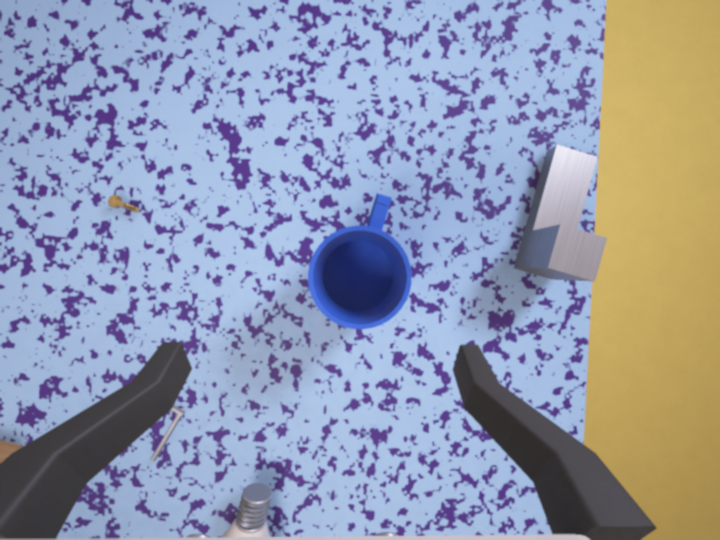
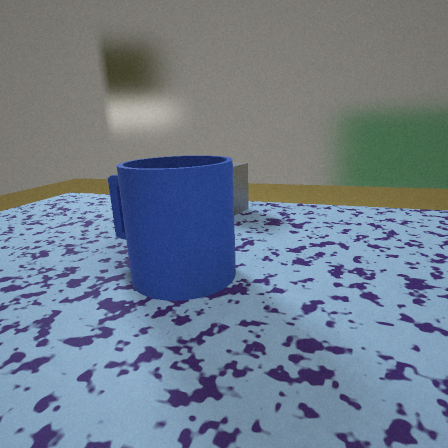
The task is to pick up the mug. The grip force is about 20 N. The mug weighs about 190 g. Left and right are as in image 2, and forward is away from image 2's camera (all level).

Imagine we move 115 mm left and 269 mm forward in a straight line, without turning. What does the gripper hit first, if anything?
Nothing
